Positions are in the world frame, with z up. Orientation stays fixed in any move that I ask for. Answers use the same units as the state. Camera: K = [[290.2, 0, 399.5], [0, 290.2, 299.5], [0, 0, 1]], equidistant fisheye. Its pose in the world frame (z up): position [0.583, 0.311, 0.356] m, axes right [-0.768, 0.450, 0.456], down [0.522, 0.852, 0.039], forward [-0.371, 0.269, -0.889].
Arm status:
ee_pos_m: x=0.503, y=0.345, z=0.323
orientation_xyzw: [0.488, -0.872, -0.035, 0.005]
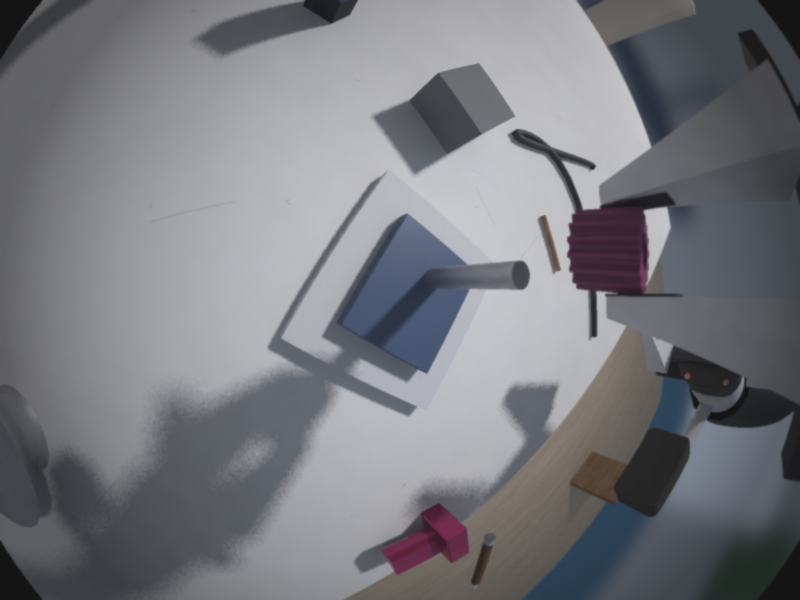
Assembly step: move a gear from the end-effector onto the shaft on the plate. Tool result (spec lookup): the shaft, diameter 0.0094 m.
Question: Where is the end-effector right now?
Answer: x=0.503, y=0.345, z=0.323
